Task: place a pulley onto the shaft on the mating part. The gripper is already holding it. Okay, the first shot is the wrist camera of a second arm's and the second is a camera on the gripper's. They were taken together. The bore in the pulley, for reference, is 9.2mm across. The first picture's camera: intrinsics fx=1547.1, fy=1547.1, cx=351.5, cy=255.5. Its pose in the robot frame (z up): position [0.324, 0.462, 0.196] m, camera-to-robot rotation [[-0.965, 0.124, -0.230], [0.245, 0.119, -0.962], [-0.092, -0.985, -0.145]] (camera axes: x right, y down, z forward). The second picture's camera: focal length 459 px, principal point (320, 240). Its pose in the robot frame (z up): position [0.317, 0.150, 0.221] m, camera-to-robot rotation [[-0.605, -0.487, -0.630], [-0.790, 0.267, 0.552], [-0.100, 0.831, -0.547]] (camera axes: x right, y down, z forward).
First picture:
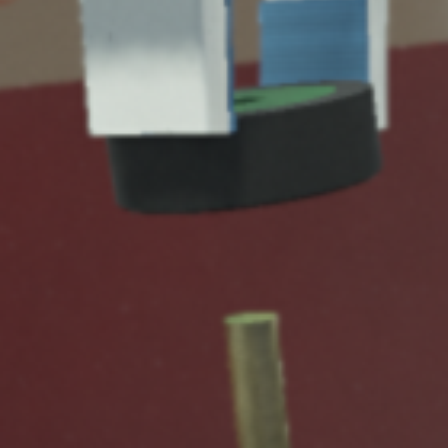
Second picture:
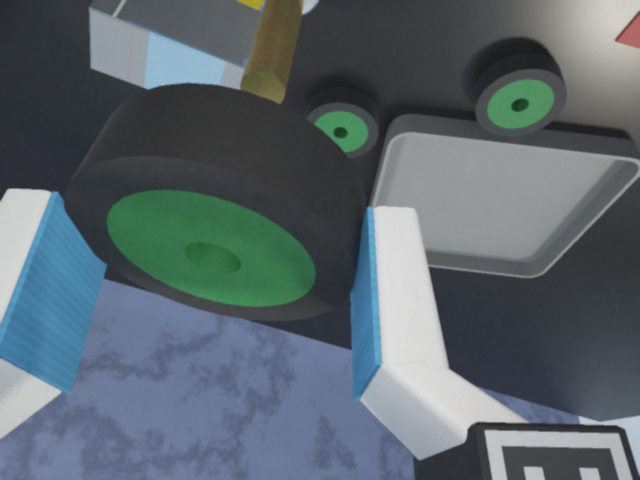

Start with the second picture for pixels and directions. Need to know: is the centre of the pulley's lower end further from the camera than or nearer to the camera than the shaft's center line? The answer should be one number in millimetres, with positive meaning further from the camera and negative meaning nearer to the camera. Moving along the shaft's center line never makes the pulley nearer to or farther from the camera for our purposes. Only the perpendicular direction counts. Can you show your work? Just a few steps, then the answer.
The second picture: leading end at (237, 189), shaft at (262, 90)
The first picture: leading end at (250, 186), shaft at (250, 318)
Let g be the gap along the axis, d the offset away from the second picture's camera, and s the offset to the right in the second picture
s ≈ 0.1 mm
In the second picture it looks 17.3 mm out along the axis: 0.65 g + 0.76 d = 17.3
In the first picture it looks 22.1 mm out along the axis: 0.98 g - 0.13 d + 0.12 s = 22.1
Solving: g = 23.0 mm, d = 3.1 mm
=> +3.1

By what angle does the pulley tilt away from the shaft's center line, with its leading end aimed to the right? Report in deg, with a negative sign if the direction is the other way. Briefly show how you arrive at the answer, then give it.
Leading end at (237, 189)
10 mm back along its center line: (221, 235)
If it were straight, that would be at (225, 236)
The difference has a component of 4.3 px to the left
At about 6.22 px/mm, that's 4.3 / 6.22 = 0.7 mm
Its back end leans asin(0.7 / 10) = 4° that way, so its leading end points to the right
=> +4
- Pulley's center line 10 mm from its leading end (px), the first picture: (242, 128)
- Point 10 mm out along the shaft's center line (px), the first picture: (244, 261)
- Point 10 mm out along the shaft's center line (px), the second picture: (253, 125)
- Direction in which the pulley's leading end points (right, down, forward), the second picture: [0.17, -0.82, 0.55]
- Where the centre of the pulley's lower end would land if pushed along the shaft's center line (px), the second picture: (259, 102)
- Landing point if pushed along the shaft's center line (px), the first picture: (263, 318)

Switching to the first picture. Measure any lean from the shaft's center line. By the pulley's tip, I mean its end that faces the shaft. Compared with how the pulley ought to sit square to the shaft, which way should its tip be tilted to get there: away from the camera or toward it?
Toward it
